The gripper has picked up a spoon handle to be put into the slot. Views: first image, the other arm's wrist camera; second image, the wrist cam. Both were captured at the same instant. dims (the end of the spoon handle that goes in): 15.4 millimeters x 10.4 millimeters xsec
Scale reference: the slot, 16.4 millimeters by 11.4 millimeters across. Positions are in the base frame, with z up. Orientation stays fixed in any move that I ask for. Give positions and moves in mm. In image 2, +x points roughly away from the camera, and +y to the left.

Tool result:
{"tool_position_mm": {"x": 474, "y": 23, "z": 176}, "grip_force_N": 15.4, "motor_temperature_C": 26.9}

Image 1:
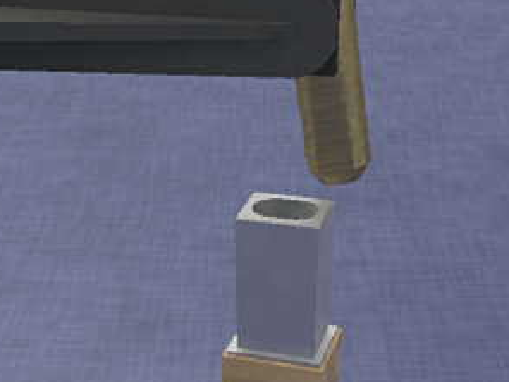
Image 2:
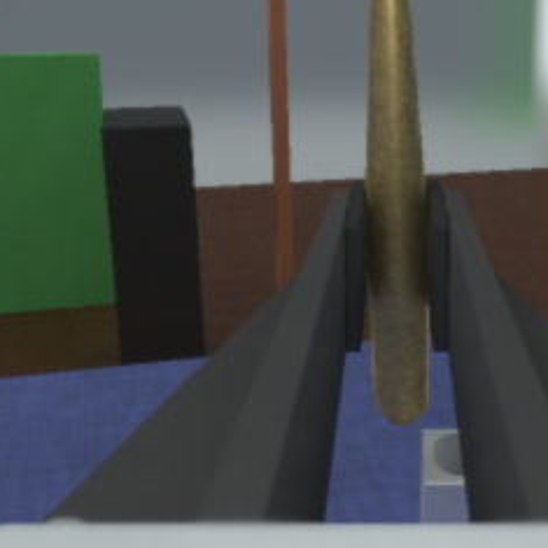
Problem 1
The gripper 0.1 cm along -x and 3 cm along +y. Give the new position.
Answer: {"x": 473, "y": 53, "z": 176}

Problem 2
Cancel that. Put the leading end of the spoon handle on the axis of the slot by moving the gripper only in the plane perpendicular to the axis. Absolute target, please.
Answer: {"x": 463, "y": 11, "z": 176}
